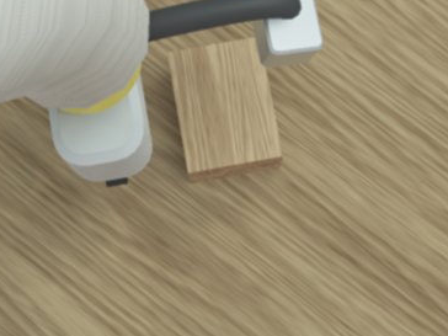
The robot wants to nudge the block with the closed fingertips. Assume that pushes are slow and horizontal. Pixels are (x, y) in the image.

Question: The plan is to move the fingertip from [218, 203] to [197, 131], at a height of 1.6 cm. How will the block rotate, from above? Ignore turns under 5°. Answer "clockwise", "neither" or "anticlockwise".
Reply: clockwise
